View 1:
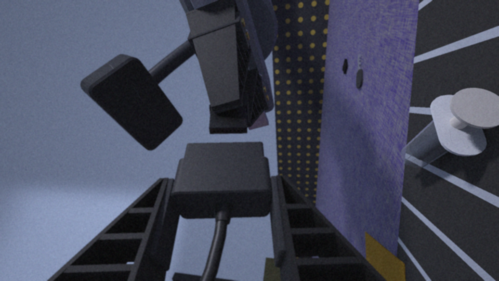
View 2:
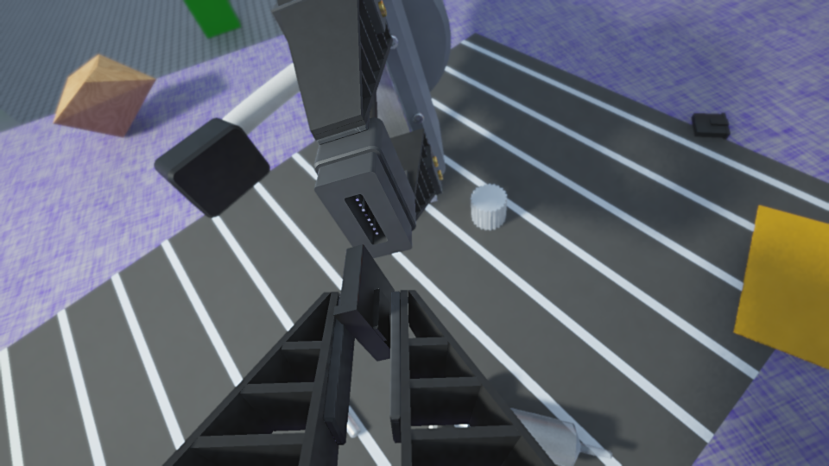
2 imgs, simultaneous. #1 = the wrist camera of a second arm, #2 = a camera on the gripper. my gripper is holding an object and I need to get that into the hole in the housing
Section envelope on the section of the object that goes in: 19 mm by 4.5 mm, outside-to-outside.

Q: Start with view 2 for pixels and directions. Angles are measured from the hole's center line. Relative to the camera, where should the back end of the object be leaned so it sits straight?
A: Away from the camera
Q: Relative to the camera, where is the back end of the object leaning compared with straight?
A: Toward the camera
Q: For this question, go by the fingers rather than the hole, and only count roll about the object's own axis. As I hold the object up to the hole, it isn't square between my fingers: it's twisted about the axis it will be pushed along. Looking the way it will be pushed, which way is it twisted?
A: Counterclockwise
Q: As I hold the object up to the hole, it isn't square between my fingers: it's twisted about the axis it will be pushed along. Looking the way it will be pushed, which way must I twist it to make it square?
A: Clockwise
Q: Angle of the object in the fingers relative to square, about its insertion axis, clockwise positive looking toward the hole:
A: -20°
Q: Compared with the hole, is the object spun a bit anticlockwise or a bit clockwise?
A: anticlockwise
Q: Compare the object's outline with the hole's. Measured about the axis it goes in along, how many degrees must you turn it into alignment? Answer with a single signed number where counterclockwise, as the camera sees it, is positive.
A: -2 degrees
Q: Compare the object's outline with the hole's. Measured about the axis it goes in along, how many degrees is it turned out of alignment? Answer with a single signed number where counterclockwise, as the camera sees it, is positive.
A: +2 degrees
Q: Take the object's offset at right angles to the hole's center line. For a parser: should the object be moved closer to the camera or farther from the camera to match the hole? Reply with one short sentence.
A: It should be moved farther from the camera.
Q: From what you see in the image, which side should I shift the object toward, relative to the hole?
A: The left
